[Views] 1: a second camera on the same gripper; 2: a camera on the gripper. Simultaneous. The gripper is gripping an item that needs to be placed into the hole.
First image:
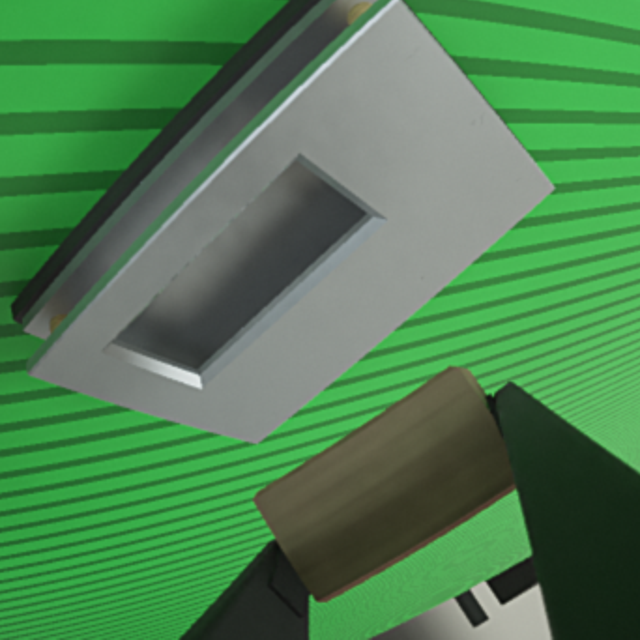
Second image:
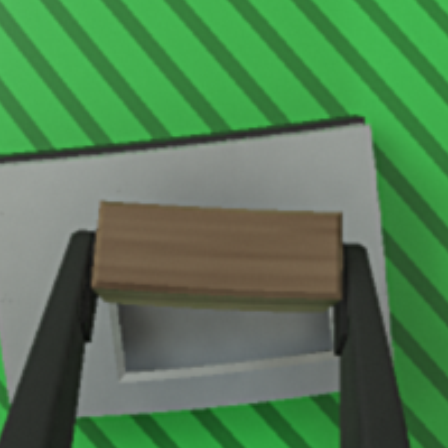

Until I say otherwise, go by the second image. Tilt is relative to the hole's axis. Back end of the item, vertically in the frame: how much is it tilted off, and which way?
21°, up
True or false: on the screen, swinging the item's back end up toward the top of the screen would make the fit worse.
True
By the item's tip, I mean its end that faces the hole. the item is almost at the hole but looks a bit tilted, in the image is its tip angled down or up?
its tip is angled down.
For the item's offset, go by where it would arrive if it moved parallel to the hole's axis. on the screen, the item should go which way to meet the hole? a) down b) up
a
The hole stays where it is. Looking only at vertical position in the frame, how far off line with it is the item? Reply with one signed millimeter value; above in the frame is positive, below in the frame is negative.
+17 mm
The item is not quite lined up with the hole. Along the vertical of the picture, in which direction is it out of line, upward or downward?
Upward
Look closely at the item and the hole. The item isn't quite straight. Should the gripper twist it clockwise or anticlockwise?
anticlockwise
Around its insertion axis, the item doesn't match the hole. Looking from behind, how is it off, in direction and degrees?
Clockwise by 9°
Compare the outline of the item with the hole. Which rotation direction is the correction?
Counterclockwise
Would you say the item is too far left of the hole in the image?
Yes
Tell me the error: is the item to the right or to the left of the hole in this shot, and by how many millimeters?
To the left, 2 millimeters
